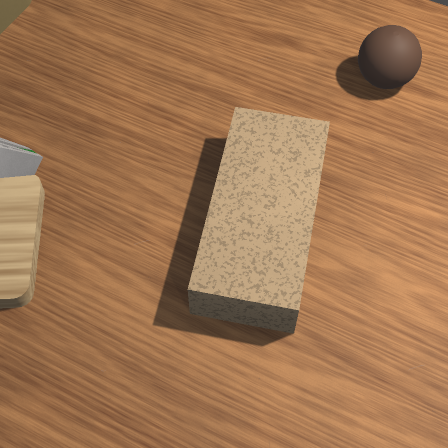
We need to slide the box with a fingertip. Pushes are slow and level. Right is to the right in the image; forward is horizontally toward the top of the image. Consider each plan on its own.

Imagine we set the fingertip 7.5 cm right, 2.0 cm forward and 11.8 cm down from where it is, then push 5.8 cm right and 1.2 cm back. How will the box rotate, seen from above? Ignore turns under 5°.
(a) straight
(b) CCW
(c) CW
b

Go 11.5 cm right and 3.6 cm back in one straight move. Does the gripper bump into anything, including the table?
No.
